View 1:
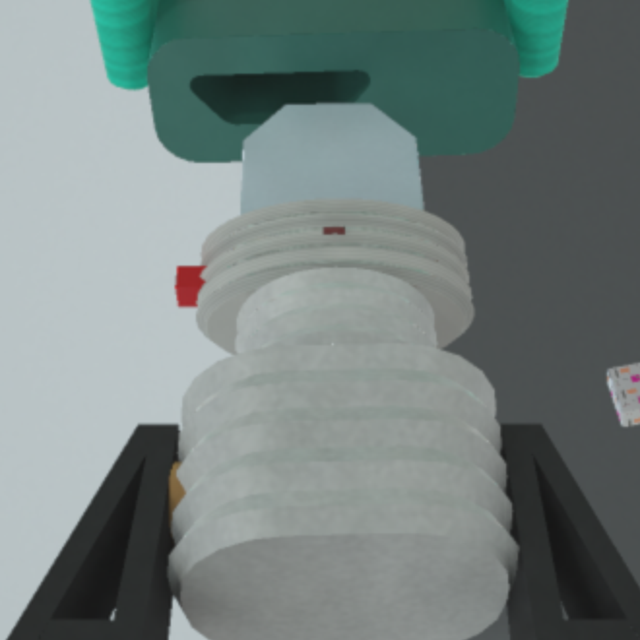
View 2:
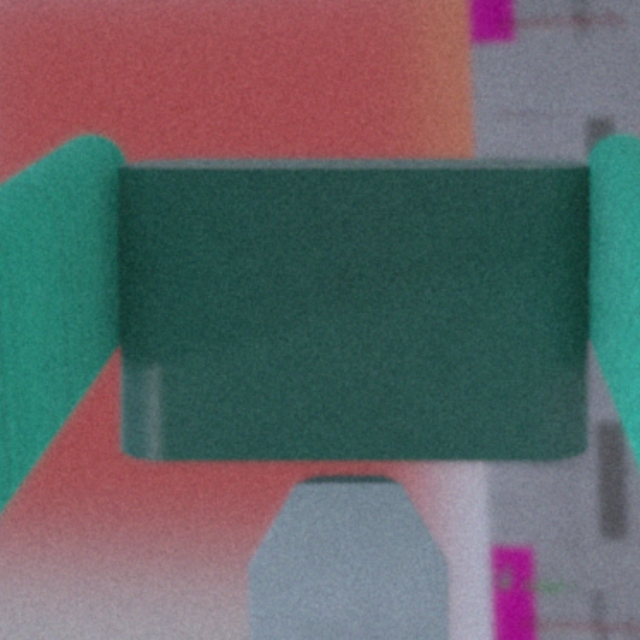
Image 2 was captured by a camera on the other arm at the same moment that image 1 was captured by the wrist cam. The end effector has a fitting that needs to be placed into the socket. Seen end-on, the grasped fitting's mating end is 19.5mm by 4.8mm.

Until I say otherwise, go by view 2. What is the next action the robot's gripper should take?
Tilt the fitting's back end 4° toward the camera, pivoting on its tip. Shift the fitting 0.6 cm left. Then guide it straight in.
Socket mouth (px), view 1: [281, 98]
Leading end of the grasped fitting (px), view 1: [328, 112]
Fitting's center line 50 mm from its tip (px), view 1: [340, 458]
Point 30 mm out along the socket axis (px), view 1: [278, 257]
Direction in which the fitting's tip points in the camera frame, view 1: [-0.03, -0.74, 0.68]
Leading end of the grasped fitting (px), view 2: [349, 478]
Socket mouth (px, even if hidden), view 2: [291, 438]
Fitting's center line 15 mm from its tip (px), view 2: [349, 624]
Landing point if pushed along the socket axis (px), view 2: [348, 438]
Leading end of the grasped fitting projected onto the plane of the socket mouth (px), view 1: [327, 94]

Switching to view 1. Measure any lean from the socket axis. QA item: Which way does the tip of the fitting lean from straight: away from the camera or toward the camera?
The tip leans 4° toward the camera.
